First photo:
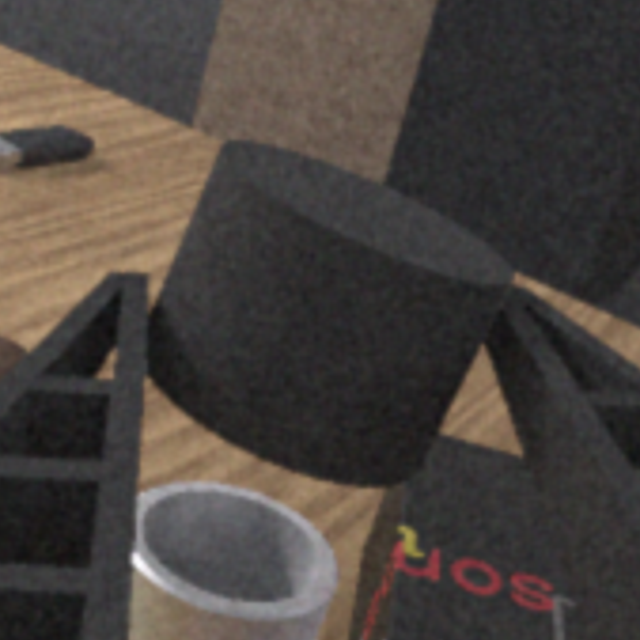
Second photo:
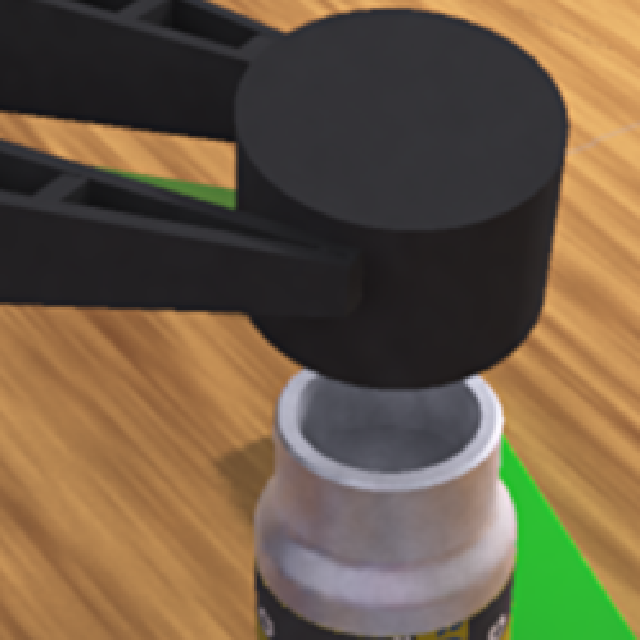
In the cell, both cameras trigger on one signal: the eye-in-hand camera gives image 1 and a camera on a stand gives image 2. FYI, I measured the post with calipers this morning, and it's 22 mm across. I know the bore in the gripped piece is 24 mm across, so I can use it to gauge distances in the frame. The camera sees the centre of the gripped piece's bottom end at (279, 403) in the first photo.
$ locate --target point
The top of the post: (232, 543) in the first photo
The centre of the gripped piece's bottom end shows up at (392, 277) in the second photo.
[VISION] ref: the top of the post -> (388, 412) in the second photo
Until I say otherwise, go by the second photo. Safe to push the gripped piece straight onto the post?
Not yet. Tilt the gripped piece's rear end 9.7° away from the camera, pivoting on its lower end. Then slide it straight on.

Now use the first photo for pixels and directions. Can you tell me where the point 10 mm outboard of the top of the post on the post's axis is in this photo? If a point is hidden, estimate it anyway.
(260, 459)

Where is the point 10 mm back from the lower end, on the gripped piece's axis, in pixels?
(323, 308)

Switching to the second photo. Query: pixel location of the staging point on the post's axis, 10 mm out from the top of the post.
(390, 330)

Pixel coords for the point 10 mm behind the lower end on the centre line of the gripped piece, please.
(397, 198)

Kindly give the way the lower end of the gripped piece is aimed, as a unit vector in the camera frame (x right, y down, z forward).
[-0.11, 0.65, 0.75]

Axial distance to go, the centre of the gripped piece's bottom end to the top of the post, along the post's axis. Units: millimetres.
16.2 mm

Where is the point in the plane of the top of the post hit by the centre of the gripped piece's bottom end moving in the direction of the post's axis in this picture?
(389, 413)

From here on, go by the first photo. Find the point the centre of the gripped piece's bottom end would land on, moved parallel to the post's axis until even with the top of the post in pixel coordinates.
(232, 543)

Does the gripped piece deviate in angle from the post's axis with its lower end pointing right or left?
left

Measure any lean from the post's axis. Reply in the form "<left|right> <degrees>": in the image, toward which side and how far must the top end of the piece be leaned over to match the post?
left 7.2
